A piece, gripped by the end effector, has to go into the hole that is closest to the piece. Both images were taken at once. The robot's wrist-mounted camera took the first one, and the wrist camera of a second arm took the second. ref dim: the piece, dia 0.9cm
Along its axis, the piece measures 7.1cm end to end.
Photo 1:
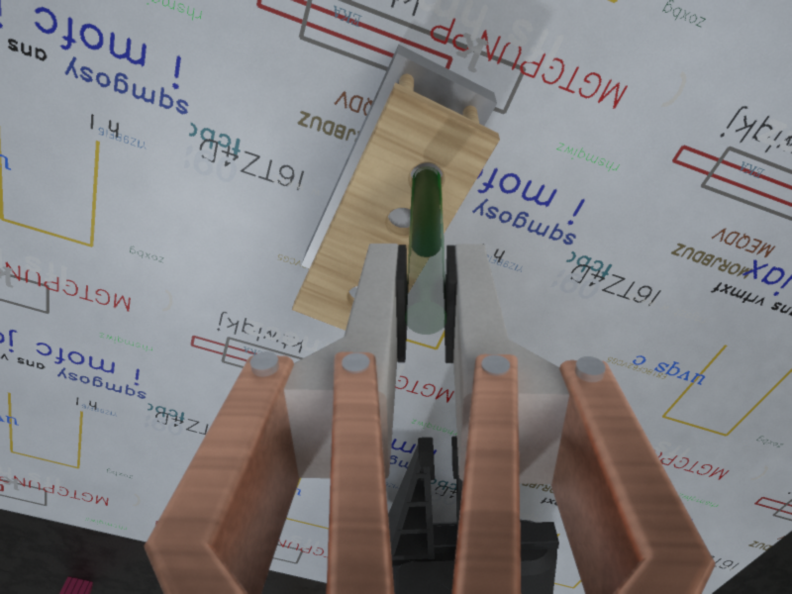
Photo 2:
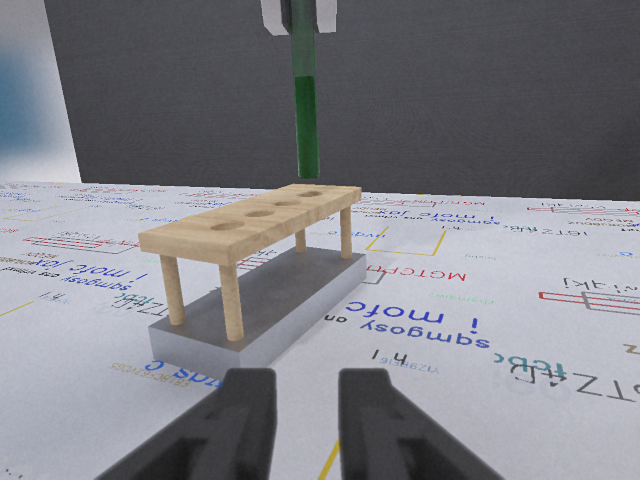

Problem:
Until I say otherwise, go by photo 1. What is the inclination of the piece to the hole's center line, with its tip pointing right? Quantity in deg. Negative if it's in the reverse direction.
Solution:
0

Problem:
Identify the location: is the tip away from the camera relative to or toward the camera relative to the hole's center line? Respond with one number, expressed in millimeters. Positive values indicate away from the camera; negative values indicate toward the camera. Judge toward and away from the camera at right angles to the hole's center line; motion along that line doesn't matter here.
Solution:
-3.2

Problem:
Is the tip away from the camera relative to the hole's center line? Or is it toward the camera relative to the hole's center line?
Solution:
toward
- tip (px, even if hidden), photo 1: (426, 178)
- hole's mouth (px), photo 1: (426, 179)
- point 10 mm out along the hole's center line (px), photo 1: (426, 193)
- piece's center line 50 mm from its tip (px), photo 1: (426, 266)
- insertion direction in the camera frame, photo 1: [0.05, -0.59, 0.81]
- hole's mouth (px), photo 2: (309, 194)
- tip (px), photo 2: (309, 177)
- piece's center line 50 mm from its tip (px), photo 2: (303, 48)
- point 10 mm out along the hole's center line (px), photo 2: (308, 170)
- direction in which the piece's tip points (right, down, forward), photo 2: [0.04, 0.96, 0.28]
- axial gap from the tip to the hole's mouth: 6.6 mm
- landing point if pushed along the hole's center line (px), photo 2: (310, 192)
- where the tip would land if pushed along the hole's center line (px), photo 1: (426, 169)
